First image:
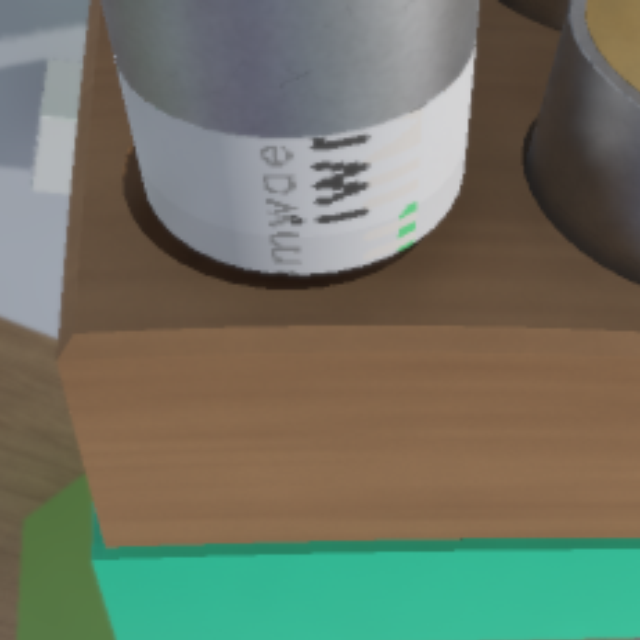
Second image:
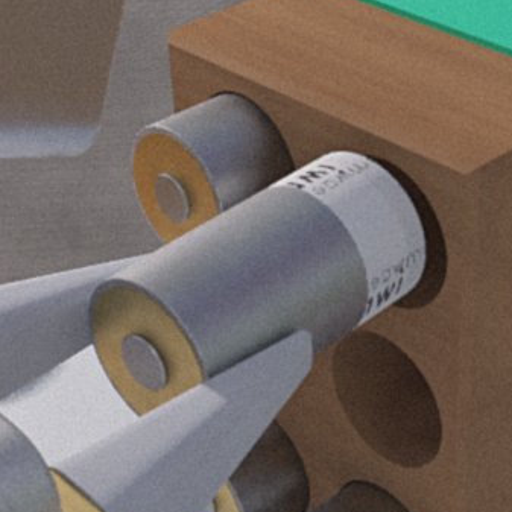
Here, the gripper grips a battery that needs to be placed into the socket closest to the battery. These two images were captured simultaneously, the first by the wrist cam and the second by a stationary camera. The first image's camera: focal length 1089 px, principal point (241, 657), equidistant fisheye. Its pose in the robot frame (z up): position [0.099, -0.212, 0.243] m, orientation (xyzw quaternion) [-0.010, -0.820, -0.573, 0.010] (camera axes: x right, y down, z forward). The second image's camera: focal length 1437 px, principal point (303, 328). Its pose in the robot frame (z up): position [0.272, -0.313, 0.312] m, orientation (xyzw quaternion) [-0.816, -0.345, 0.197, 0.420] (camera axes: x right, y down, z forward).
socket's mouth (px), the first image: (283, 170)
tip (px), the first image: (302, 158)
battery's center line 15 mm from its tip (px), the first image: (295, 47)
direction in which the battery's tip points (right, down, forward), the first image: [0.09, 0.34, 0.94]
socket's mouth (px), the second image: (385, 233)
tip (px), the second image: (363, 225)
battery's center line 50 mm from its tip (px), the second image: (190, 333)
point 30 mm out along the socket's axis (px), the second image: (279, 289)
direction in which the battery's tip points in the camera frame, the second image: [0.67, -0.44, 0.60]
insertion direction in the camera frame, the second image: [0.73, -0.41, 0.55]
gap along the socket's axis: 4.8 mm
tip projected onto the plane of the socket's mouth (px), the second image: (379, 217)
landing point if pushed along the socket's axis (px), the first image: (300, 190)

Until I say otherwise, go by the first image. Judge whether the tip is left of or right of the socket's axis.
right

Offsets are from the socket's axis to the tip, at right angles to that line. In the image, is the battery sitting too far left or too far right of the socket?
Right

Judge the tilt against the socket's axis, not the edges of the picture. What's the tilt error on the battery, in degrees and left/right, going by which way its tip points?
5° right

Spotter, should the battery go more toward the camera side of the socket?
No

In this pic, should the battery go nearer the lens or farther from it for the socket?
Farther

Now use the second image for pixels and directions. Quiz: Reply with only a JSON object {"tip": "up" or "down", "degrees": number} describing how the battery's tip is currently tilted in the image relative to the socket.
{"tip": "up", "degrees": 3}

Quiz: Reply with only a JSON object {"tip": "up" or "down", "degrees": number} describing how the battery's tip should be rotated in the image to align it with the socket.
{"tip": "down", "degrees": 3}

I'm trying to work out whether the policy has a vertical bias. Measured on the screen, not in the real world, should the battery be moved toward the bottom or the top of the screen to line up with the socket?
Bottom

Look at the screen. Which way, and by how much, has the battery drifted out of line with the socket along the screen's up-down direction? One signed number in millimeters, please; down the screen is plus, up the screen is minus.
-3.5 mm
